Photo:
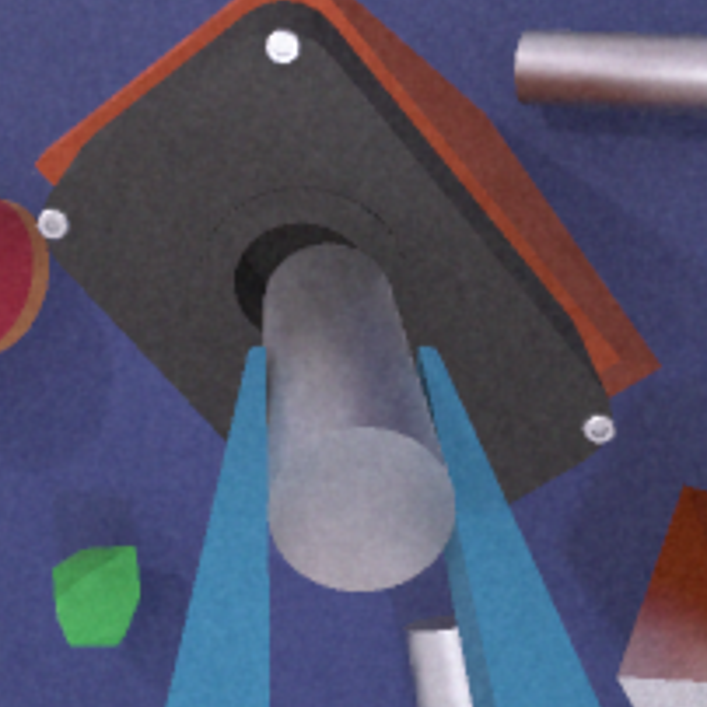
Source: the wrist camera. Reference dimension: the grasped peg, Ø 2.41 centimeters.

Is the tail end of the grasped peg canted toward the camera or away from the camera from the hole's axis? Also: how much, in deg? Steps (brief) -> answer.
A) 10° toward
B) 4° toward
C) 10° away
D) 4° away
If it were straight, the grasped peg would be seen about 30° from end-on
It's seen about 26° from end-on
Its tail end leans 30 - 26 = 4° toward the camera, so its tip points away from the camera
Answer: B

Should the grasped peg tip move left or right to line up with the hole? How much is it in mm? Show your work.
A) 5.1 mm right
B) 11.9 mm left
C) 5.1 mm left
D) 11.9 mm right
Tip at (328, 303), hole at (302, 285)
Gap along the axis ≈ 3.0 mm
Pushed straight in, it lands at (328, 295)
Its miss has a component of 26.7 px right
Scale that way ≈ 5.26 px/mm
Offset = 26.7 / 5.26 = 5.1 mm
Answer: C

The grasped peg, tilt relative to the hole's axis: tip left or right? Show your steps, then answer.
Tip at (328, 303)
50 mm back along its center line: (353, 462)
If it were straight, that would be at (325, 485)
The difference has a component of 26.9 px right
At about 7.24 px/mm, that's 26.9 / 7.24 = 3.7 mm
Its tail end leans asin(3.7 / 50) = 4° that way, so its tip points left
Answer: Left

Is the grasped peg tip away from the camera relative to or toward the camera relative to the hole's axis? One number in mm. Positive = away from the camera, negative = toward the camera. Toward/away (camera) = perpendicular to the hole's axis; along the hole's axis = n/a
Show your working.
Tip at (328, 303), hole at (302, 285)
Gap along the axis ≈ 3.0 mm
Pushed straight in, it lands at (328, 295)
Its miss has a component of 9.0 px away from the camera
Scale that way ≈ 4.68 px/mm
Offset = 9.0 / 4.68 = 1.9 mm
Answer: 1.9

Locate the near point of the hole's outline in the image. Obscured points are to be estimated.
(304, 222)

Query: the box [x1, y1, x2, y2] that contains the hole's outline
[234, 222, 370, 345]

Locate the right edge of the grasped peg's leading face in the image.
(392, 304)

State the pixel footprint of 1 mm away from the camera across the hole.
4.7

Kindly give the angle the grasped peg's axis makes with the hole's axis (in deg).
6
